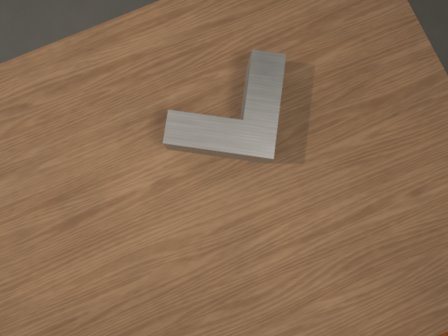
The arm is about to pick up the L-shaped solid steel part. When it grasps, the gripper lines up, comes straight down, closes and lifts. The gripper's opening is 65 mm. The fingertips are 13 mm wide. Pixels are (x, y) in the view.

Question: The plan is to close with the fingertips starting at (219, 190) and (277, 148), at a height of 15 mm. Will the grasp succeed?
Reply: No.
